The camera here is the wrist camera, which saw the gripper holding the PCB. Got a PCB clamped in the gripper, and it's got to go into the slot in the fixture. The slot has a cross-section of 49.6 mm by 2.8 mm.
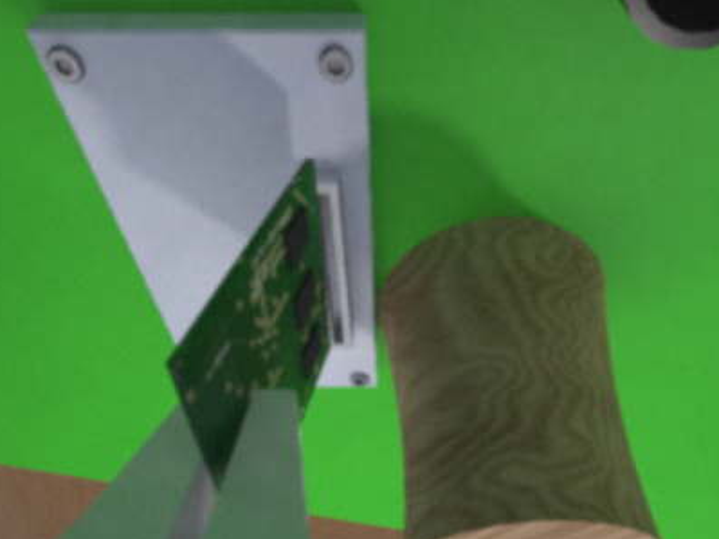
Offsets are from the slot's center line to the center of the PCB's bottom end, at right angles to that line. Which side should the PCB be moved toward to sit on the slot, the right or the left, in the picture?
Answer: right

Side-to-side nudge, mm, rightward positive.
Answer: 2.9 mm

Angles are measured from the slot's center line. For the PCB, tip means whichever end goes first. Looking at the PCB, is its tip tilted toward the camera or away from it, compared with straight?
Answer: away

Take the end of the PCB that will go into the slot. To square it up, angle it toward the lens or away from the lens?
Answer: Toward the lens

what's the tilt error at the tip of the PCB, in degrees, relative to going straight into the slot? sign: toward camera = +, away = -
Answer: -5°

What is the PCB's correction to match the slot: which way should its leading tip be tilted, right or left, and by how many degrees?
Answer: Left, 12 degrees

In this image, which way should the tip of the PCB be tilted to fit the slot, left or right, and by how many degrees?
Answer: Left, 12 degrees

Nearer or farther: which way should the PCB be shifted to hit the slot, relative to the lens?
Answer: Farther

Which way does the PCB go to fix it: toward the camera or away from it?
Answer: Away from the camera, 14.0 mm.
